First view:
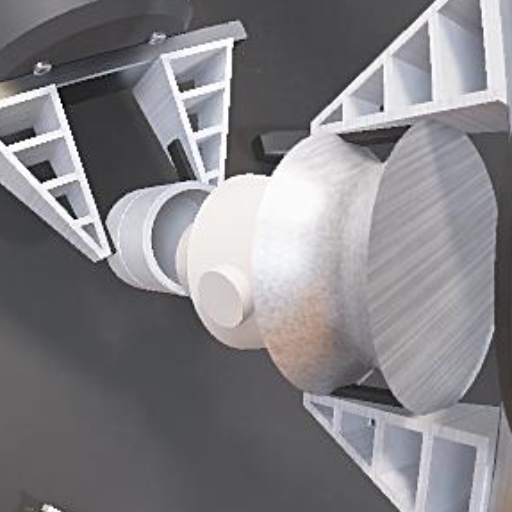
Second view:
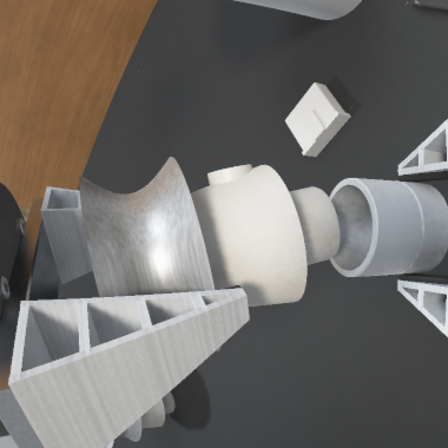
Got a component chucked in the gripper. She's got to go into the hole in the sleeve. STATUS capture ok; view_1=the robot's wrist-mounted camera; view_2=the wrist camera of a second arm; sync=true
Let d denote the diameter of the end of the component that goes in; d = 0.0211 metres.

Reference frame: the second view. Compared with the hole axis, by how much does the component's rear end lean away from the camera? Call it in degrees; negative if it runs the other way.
4
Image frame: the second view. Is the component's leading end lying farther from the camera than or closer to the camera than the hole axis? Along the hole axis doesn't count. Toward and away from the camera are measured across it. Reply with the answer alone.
Farther
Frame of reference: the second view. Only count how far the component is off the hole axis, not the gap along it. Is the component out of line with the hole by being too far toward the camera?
No
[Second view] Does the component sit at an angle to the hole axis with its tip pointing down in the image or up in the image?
Up
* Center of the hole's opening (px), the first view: (196, 238)
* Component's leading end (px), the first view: (208, 260)
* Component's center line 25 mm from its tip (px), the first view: (289, 262)
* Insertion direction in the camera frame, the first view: [-0.37, -0.02, 0.93]
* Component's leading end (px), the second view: (322, 222)
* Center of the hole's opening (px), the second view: (347, 227)
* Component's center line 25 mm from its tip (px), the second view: (239, 243)
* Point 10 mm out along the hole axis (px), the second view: (316, 227)
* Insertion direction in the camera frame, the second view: [0.92, 0.01, 0.39]
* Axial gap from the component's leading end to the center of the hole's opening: 5.3 mm
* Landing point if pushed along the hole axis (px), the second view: (338, 222)
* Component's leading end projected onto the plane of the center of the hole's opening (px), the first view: (197, 260)
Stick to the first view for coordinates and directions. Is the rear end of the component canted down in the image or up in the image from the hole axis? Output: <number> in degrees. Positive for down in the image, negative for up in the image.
-1
